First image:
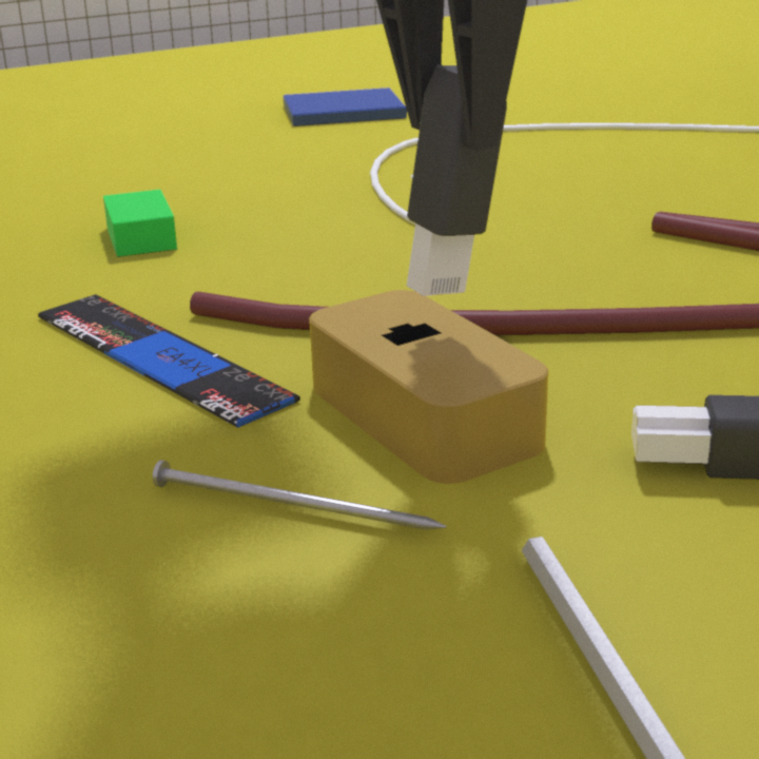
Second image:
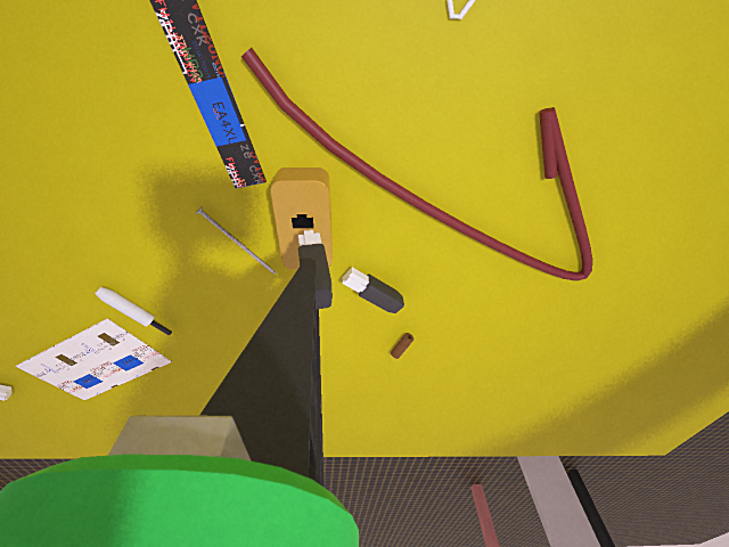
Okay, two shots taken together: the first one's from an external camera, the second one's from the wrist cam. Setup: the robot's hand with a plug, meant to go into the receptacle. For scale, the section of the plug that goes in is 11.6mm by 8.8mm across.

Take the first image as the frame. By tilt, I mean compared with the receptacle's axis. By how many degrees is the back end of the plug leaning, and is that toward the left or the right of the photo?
9°, toward the right.
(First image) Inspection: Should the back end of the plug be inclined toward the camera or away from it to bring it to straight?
The back end should be inclined 3° toward the camera.
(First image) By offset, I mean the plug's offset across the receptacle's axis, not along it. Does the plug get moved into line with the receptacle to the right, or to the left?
left
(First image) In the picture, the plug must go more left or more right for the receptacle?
More left
